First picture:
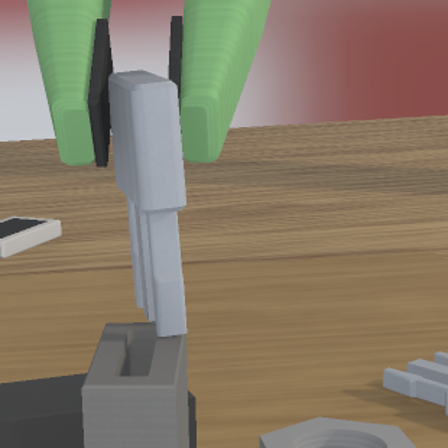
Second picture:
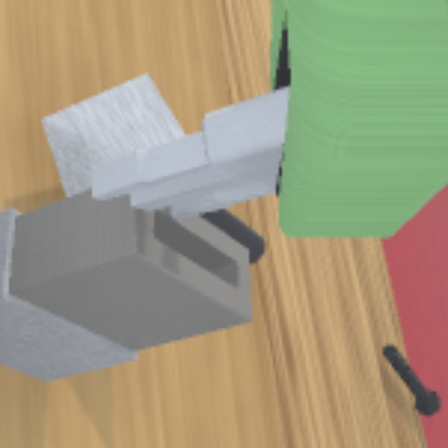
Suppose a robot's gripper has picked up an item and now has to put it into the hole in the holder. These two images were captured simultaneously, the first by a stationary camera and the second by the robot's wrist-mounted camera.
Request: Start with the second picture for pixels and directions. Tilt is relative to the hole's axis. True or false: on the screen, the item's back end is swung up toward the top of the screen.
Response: False
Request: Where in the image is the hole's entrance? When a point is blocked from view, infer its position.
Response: (198, 250)
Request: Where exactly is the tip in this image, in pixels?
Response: (137, 194)
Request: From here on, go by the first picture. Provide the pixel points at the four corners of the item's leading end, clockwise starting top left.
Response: (135, 305), (161, 301), (187, 333), (159, 337)
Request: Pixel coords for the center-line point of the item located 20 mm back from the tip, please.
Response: (151, 217)
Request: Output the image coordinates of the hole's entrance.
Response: (137, 351)
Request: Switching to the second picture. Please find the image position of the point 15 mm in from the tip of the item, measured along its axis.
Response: (209, 173)
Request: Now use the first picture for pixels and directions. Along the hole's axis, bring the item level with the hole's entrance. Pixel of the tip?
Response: (160, 321)
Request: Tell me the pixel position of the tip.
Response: (160, 318)
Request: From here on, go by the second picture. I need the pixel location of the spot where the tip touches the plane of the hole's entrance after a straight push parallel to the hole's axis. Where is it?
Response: (135, 195)
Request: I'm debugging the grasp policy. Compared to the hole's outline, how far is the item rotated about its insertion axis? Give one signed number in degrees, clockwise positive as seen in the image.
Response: -15°
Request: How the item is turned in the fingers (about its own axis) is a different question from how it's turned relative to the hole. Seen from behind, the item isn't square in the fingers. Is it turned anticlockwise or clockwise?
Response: anticlockwise
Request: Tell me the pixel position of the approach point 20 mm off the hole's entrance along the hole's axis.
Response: (293, 221)
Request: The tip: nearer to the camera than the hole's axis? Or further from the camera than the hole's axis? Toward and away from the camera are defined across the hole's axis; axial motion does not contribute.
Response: nearer
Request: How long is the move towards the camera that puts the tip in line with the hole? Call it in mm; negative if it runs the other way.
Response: -14.9
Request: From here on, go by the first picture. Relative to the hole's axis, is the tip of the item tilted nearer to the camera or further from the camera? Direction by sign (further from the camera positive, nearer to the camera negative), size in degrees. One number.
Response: 0
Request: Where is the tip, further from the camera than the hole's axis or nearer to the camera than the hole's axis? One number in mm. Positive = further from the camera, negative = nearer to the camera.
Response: 19.1
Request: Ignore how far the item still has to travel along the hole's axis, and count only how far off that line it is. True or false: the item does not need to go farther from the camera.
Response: True
